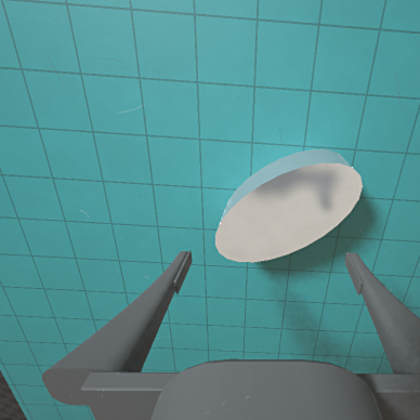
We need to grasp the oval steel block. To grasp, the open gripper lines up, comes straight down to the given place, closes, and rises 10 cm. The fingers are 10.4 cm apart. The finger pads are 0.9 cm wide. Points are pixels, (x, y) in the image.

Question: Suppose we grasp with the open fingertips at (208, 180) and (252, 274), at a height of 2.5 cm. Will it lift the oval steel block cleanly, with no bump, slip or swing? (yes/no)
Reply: no
